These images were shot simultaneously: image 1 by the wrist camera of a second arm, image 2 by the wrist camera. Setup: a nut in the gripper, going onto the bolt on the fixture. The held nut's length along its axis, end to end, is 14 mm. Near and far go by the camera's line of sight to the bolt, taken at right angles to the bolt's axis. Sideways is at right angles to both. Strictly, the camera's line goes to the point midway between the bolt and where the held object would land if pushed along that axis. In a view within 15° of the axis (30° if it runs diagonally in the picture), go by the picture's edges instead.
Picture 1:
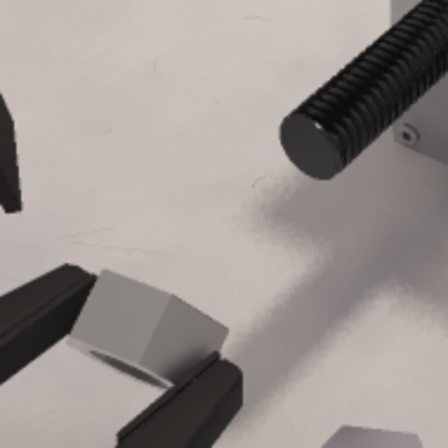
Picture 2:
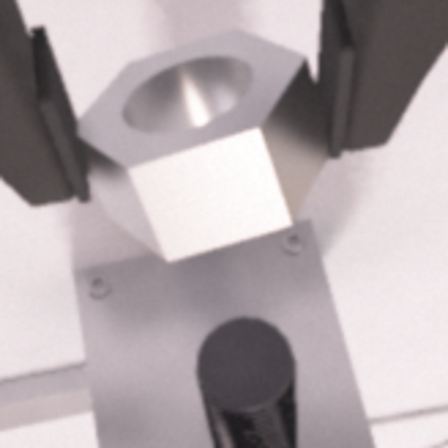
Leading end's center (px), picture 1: (162, 303)
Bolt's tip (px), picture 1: (307, 149)
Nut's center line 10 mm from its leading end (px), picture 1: (138, 352)
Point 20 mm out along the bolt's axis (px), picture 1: (243, 206)
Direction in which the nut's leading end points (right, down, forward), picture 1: [0.40, -0.86, 0.31]
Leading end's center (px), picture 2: (221, 183)
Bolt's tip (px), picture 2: (244, 361)
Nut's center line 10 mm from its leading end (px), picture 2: (196, 117)
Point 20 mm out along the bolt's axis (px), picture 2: (237, 309)
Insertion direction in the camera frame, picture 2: [0.04, 0.55, 0.84]
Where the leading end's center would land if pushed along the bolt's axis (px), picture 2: (240, 324)
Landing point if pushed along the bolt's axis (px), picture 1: (306, 171)
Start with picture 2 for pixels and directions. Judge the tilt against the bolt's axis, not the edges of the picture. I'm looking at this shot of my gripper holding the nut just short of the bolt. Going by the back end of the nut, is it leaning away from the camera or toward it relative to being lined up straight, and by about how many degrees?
Away from the camera, 26°
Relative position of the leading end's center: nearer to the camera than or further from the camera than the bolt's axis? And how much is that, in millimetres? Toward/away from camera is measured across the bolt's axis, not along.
Further, 6.3 mm
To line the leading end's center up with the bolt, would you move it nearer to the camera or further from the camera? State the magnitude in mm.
Nearer, 6.3 mm
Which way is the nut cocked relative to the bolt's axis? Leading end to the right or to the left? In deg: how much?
Right, 11°
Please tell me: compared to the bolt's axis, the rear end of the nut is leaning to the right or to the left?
Left
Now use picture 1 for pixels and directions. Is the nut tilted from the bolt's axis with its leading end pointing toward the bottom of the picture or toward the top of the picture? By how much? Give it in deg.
Up, 23°
